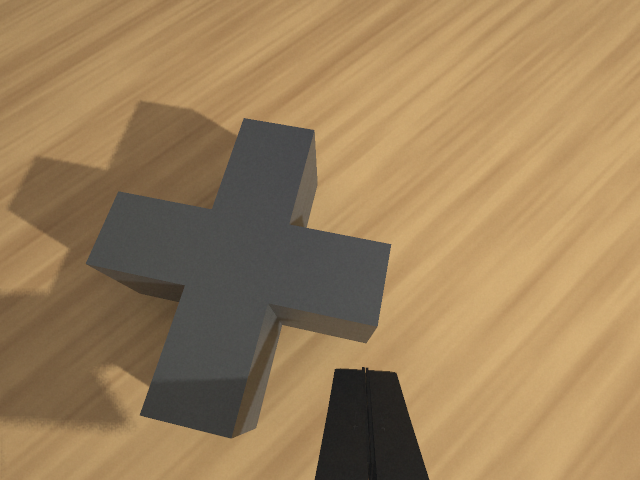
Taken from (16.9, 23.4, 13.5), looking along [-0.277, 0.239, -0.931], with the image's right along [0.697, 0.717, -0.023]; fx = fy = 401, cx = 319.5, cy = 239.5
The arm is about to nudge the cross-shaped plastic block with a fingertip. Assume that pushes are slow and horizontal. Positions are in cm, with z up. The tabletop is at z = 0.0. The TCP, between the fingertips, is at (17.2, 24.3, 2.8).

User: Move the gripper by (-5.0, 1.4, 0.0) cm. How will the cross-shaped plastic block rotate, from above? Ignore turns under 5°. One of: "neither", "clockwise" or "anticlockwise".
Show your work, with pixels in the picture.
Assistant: The push goes from (363, 380) to (271, 216).
In the picture, it goes mostly up.
The center of mass is at (249, 272). Projected to the push's height, it's at (242, 260).
The push's line passes right of the center of mass.
Pushing up, right of the center of mass, turns it counterclockwise.
Answer: anticlockwise
